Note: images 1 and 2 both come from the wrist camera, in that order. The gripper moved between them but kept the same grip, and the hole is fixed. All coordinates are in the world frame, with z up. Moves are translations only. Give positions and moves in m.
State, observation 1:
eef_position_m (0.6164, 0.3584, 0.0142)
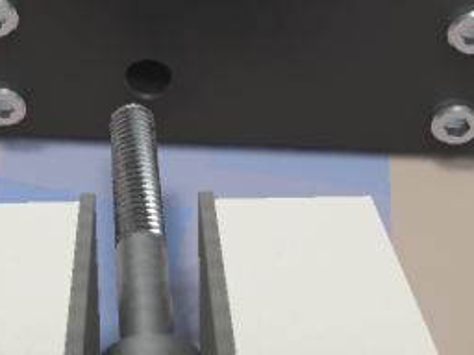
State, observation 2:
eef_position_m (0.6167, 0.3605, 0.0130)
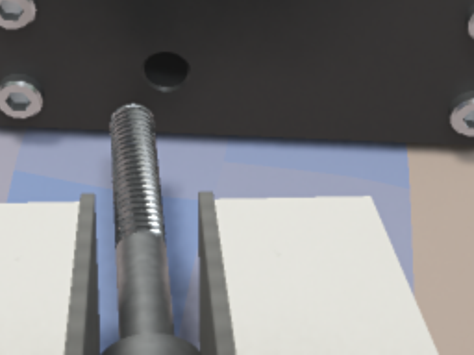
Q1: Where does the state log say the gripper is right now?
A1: (0.6167, 0.3605, 0.0130)
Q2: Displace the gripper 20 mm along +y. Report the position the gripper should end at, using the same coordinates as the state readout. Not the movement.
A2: (0.6167, 0.3805, 0.0130)
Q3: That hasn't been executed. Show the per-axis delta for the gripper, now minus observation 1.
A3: (0.0003, 0.0021, -0.0012)
